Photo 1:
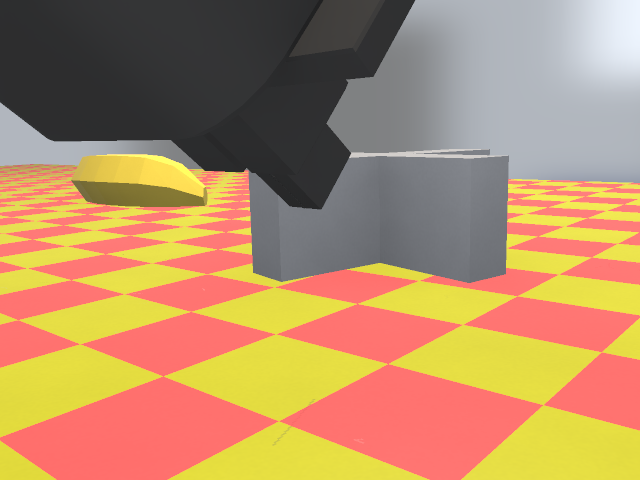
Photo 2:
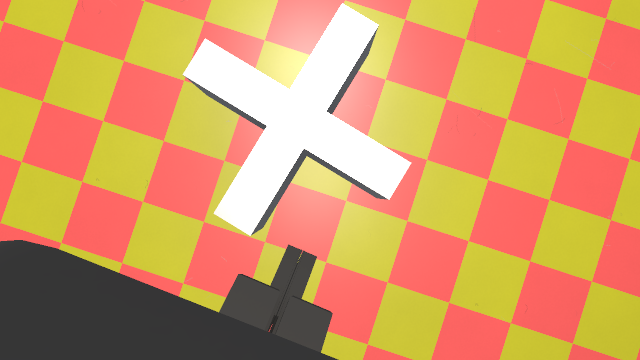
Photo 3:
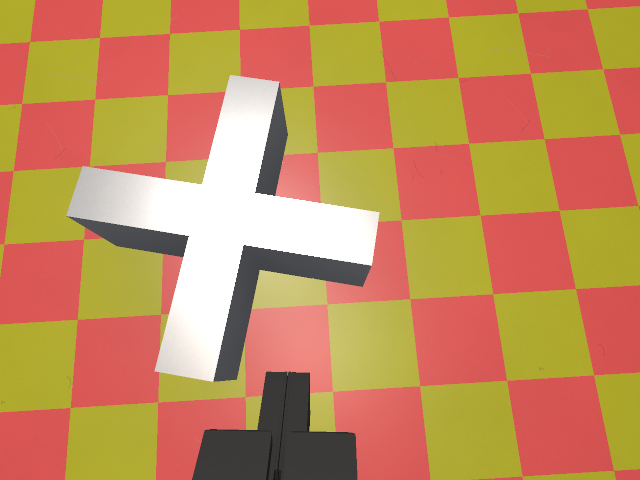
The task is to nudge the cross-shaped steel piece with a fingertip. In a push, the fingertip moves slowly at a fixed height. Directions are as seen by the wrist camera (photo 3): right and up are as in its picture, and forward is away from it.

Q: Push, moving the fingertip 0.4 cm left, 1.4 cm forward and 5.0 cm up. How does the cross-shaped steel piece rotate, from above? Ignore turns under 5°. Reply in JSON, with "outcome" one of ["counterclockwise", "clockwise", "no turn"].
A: {"outcome": "counterclockwise"}
